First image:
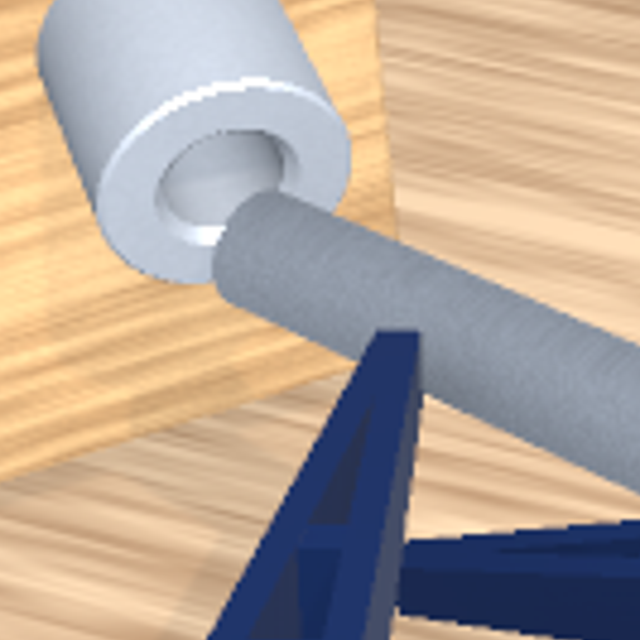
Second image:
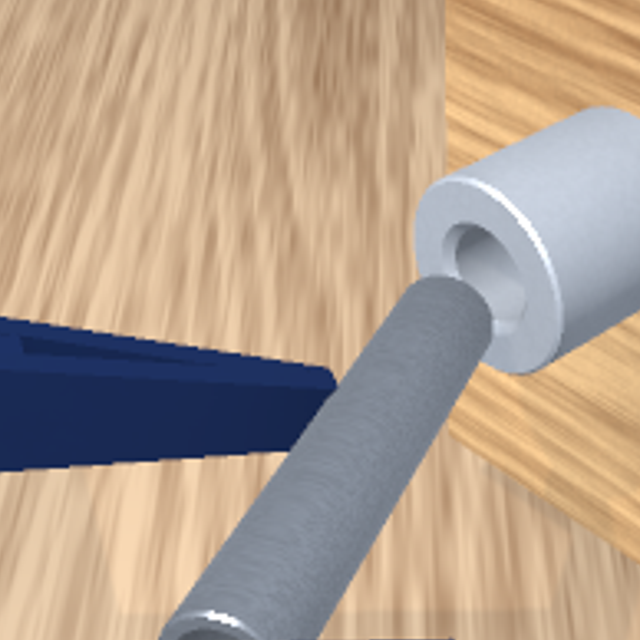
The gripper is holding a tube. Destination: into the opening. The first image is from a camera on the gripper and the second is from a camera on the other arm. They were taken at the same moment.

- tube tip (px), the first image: (257, 247)
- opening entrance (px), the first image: (228, 187)
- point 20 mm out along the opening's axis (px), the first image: (307, 359)
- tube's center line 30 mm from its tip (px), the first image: (557, 382)
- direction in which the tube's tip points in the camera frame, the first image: [-0.82, -0.29, 0.50]
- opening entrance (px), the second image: (482, 279)
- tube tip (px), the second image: (445, 320)
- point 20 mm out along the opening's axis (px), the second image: (322, 366)
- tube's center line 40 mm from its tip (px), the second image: (289, 560)
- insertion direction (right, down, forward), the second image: [0.71, -0.46, 0.53]
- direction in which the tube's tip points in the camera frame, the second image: [0.27, -0.55, 0.79]
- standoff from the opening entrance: 5.3 mm
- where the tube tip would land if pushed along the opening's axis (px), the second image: (485, 298)
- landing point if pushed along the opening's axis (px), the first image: (237, 204)
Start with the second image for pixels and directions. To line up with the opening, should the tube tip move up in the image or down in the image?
up
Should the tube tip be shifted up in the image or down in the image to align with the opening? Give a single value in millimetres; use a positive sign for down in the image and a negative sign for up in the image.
-1.8
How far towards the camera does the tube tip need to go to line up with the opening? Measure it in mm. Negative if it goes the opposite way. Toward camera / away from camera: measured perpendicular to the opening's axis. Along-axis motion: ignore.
1.1
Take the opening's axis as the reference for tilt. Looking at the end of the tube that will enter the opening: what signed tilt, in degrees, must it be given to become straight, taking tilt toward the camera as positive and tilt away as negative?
27°
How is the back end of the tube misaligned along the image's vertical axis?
Tilted down
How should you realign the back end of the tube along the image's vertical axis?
Tilt it up
